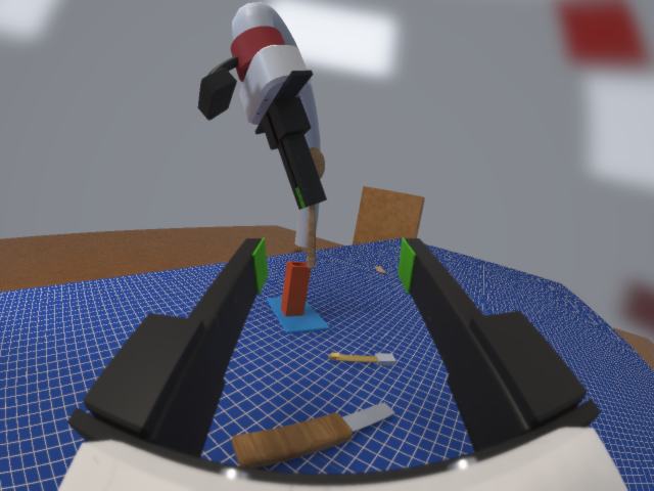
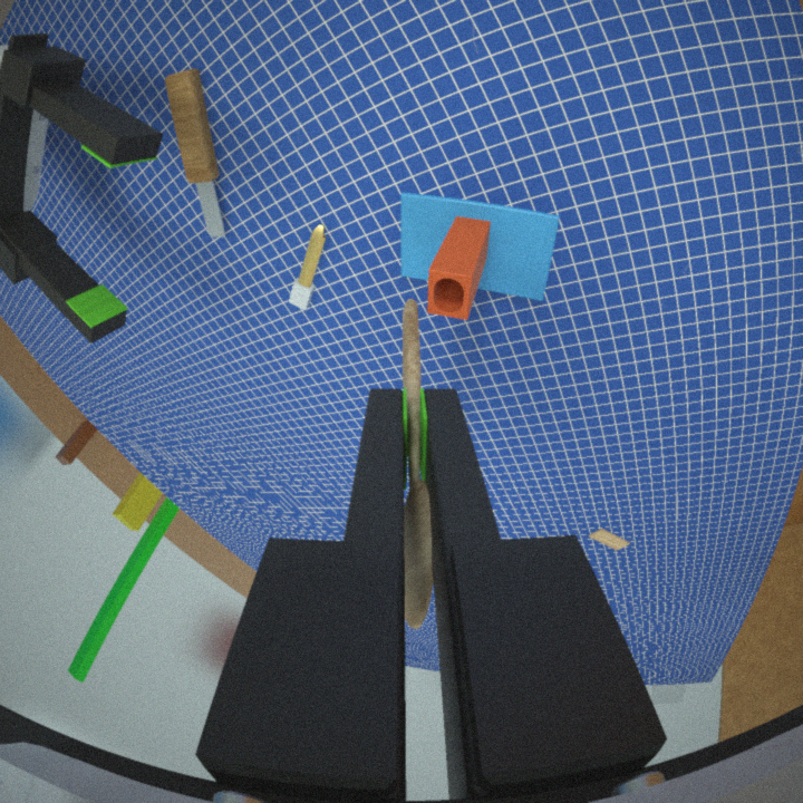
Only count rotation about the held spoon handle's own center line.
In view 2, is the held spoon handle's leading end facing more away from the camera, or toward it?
away
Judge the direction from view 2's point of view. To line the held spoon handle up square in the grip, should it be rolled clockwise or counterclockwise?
counterclockwise
